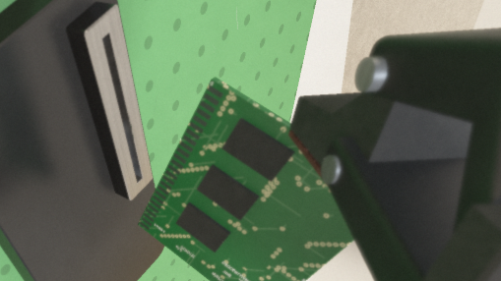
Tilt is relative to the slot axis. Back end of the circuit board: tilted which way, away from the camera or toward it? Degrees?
Away from the camera, 16°
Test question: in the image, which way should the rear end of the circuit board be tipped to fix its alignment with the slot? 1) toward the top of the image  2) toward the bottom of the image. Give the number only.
1
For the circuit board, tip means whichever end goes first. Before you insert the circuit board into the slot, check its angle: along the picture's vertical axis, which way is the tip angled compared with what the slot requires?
Up
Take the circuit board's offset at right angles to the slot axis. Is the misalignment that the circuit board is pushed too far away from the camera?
No
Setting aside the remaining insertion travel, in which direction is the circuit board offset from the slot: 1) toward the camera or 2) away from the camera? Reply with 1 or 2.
1
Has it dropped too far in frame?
Yes
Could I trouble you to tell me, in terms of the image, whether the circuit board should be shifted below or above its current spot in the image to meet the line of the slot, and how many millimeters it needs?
Above, 7 mm
